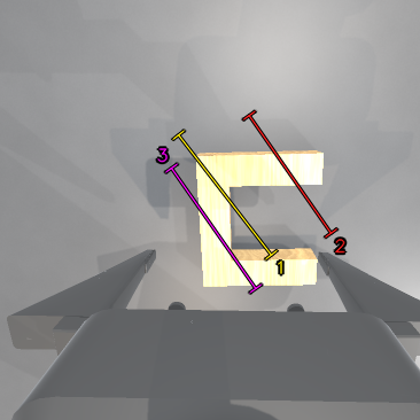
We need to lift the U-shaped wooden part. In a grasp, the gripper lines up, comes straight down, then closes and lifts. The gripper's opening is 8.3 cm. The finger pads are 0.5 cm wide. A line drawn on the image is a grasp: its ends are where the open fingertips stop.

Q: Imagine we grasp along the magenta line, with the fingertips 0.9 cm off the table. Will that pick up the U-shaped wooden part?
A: No
